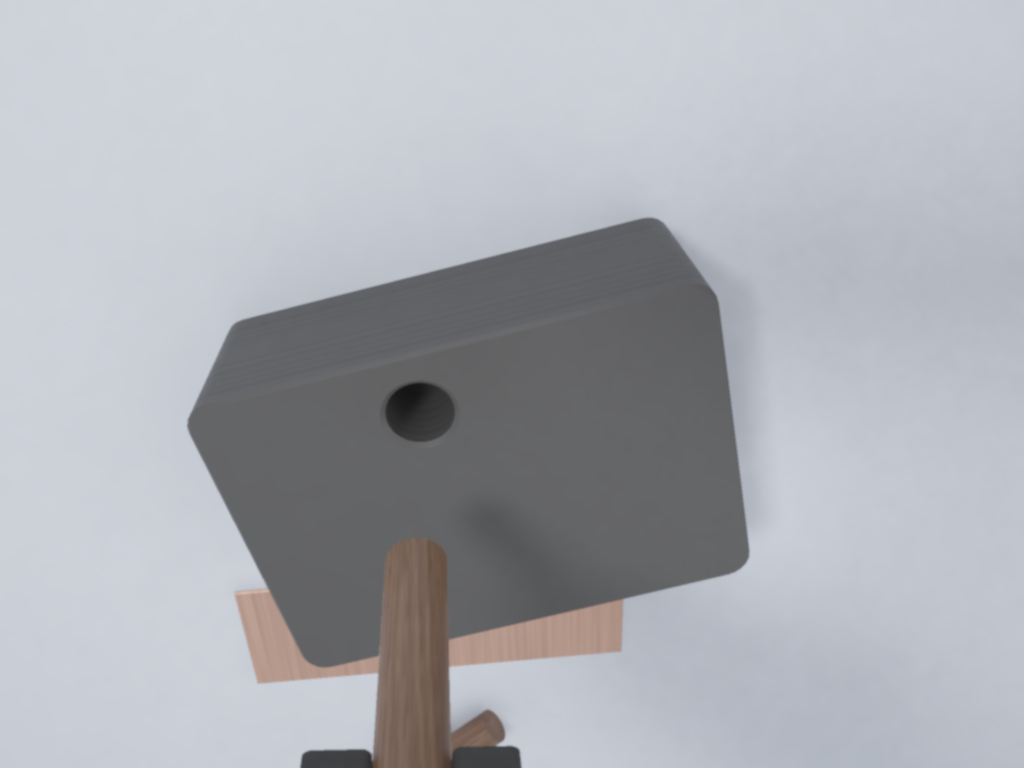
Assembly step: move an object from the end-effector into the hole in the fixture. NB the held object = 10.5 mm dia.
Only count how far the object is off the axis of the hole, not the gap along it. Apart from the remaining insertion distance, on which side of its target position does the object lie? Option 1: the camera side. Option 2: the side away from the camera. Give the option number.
2
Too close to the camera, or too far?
Too far.
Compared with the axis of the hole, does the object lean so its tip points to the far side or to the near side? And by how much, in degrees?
near side, 1°
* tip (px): [416, 561]
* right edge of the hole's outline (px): [455, 416]
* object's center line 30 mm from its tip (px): [413, 705]
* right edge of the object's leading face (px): [446, 561]
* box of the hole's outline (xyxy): [385, 385, 454, 444]
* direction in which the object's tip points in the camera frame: [-0.08, -0.51, 0.86]
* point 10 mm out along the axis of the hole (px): [419, 443]
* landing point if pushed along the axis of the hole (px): [418, 459]
